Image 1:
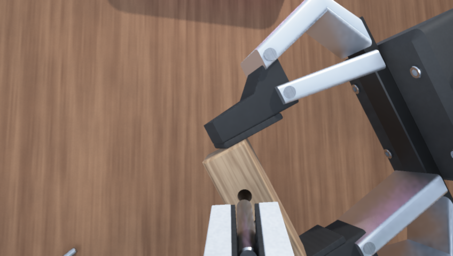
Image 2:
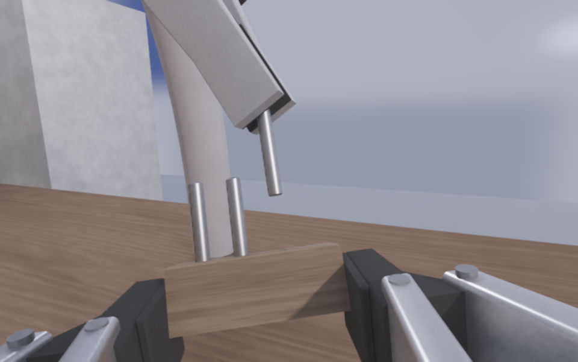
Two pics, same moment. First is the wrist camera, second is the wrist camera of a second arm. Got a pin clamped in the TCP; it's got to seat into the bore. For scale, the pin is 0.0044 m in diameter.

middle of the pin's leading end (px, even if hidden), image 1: (244, 206)
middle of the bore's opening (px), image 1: (244, 196)
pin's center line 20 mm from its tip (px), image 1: (245, 228)
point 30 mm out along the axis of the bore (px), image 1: (242, 225)
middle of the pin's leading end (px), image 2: (275, 195)
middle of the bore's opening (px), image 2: (279, 250)
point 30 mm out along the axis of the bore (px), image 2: (266, 152)
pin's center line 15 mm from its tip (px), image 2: (268, 147)
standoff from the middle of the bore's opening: 16.3 mm
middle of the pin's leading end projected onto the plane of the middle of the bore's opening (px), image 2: (282, 249)
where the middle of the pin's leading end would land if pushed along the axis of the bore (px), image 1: (245, 192)
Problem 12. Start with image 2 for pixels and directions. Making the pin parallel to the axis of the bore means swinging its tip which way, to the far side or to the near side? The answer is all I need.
near side
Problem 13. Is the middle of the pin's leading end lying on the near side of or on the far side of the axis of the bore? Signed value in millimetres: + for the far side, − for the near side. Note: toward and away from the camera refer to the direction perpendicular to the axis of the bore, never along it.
-0.7
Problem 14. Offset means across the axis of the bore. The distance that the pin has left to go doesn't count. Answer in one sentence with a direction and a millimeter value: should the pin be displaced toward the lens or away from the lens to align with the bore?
It should be displaced 0.7 mm away from the lens.
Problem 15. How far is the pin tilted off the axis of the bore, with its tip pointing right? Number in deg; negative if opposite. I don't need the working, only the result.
1
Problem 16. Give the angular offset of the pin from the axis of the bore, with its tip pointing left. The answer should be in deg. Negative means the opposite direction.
-1
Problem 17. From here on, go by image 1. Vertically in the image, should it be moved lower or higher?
Lower
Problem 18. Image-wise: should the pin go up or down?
Down
